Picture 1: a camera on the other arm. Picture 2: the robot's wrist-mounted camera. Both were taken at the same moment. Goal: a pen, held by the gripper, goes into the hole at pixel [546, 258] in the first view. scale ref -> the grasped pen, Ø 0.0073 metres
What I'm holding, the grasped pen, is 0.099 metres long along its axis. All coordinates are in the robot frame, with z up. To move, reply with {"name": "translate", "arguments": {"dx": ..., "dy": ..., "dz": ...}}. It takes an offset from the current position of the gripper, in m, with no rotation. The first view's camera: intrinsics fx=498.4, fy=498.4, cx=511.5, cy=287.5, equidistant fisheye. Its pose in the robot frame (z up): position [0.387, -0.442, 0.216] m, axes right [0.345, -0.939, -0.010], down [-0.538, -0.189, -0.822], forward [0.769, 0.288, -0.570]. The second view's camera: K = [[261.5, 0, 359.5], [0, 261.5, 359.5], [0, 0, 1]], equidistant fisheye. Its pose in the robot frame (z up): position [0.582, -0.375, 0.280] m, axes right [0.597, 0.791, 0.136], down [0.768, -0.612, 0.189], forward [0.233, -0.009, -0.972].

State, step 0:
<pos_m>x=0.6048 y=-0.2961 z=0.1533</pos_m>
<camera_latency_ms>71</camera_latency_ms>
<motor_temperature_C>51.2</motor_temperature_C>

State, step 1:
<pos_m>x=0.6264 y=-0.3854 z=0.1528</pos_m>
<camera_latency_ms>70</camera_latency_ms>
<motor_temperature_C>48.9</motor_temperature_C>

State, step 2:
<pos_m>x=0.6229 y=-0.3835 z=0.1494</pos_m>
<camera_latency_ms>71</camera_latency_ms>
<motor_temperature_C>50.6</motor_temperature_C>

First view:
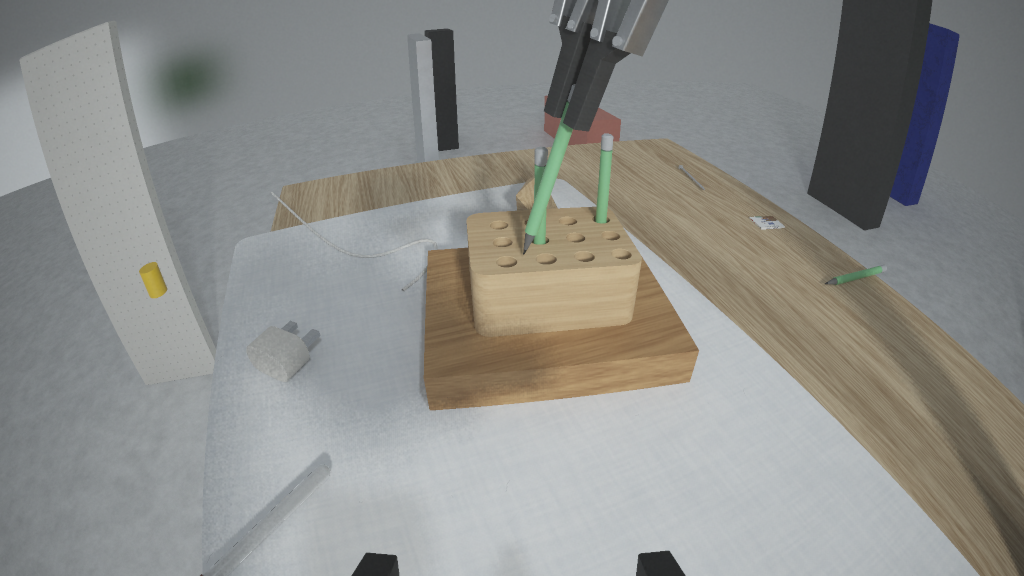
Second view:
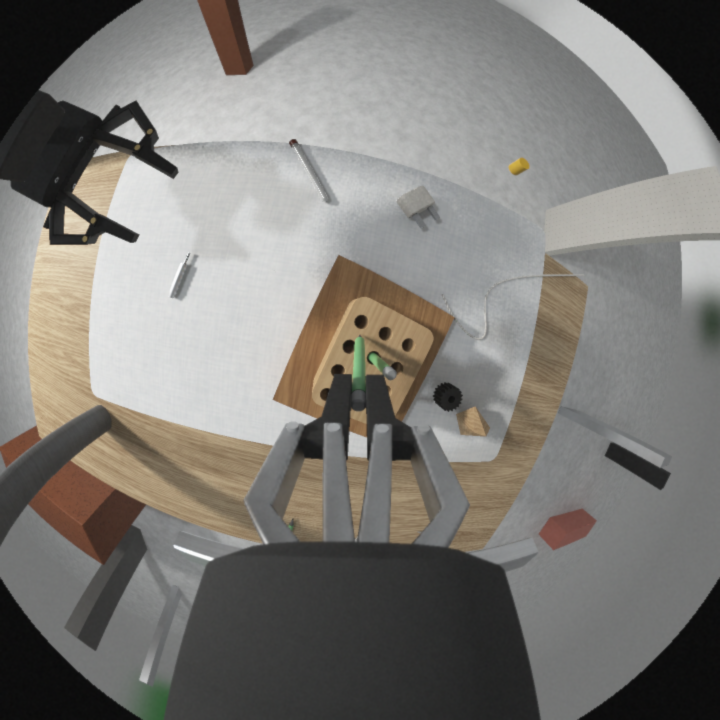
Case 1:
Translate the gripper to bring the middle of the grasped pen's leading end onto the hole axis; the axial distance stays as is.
{"name": "translate", "arguments": {"dx": 0.0030, "dy": -0.0124, "dz": 0.0000}}
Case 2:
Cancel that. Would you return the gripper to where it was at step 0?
{"name": "translate", "arguments": {"dx": -0.0181, "dy": 0.0874, "dz": 0.0039}}
